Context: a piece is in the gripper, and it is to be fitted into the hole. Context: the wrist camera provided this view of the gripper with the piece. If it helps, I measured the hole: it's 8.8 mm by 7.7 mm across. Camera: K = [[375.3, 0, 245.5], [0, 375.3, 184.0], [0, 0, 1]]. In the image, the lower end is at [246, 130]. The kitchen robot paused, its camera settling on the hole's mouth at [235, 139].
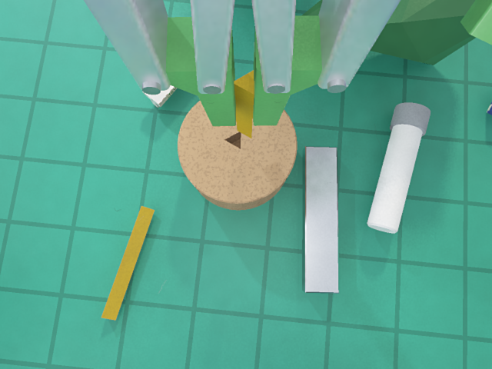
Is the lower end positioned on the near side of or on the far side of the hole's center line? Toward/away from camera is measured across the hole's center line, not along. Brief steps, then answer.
Lower end at [246, 130], hole at [235, 139]
Gap along the axis ≈ 10.3 mm
Pushed straight in, it lands at [246, 137]
Its miss has a component of 1.9 px to the far side
Scale that way ≈ 2.05 px/mm
Offset = 1.9 / 2.05 = 0.9 mm
Answer: far side
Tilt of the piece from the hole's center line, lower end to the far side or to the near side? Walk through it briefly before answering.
If it were straight, the piece would be seen about 18° from end-on
It's seen about 14° from end-on
Its tail end leans 18 - 14 = 4° to the near side, so its lower end points to the far side
Answer: far side
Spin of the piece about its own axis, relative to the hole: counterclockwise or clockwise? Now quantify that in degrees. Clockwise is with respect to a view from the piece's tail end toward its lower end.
counterclockwise, 1°
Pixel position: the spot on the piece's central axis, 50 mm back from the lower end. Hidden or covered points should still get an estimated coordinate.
[246, 92]
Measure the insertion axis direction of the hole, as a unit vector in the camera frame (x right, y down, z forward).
[0.00, 0.17, 0.99]
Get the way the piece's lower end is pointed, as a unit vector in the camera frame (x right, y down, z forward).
[0.00, 0.10, 1.00]
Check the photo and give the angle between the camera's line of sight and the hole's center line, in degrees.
16°
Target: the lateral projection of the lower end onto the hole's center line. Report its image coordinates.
[234, 133]
